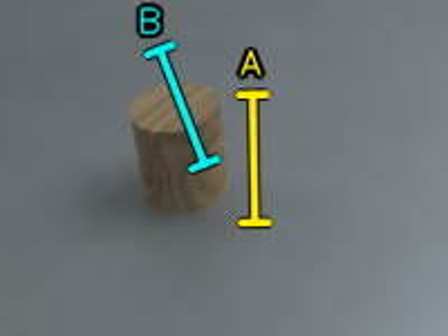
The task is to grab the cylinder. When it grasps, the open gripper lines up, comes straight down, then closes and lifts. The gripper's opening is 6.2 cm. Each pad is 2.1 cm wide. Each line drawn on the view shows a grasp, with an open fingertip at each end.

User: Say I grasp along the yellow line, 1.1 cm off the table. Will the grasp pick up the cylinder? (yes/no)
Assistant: no
